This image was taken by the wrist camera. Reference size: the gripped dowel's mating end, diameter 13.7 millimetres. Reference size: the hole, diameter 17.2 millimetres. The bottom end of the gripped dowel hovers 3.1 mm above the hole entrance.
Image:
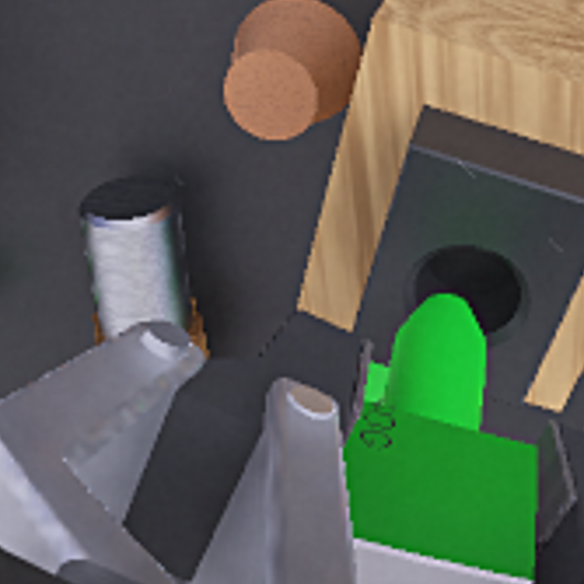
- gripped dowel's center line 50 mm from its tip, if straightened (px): [393, 569]
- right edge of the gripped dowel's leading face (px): [470, 318]
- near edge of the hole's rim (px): [474, 254]
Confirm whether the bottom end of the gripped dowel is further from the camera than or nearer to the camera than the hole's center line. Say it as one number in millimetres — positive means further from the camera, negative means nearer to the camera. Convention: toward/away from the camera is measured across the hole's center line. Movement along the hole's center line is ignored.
+1.2
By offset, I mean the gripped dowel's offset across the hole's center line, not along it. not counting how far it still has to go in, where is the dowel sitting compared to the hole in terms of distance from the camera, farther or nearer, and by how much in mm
farther, 1.2 mm
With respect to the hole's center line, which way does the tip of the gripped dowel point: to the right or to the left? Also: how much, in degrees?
left, 2 degrees
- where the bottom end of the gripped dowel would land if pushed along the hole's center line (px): [448, 302]
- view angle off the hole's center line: 36 degrees
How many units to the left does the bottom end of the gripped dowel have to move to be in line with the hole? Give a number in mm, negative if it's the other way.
-2.7
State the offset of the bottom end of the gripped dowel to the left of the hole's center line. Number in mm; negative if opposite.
+2.7
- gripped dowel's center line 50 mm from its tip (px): [404, 579]
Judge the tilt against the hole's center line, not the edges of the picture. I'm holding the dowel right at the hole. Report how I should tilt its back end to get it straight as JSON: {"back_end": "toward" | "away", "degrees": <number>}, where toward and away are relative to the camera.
{"back_end": "toward", "degrees": 2}
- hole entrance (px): [466, 299]
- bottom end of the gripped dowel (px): [445, 314]
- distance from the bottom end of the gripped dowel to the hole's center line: 3.0 mm
